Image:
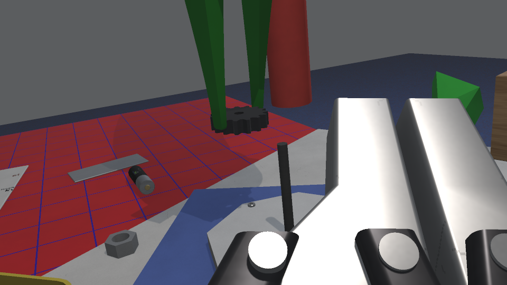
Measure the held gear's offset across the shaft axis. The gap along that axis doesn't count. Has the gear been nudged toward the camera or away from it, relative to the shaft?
Away from it
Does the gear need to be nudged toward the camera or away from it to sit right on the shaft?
Toward it
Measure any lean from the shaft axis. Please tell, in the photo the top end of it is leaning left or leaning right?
right
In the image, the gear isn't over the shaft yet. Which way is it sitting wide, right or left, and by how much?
Left, 25 mm
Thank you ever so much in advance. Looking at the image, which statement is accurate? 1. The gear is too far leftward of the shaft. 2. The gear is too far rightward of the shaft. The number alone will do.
1
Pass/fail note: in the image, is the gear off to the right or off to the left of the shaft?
Off to the left
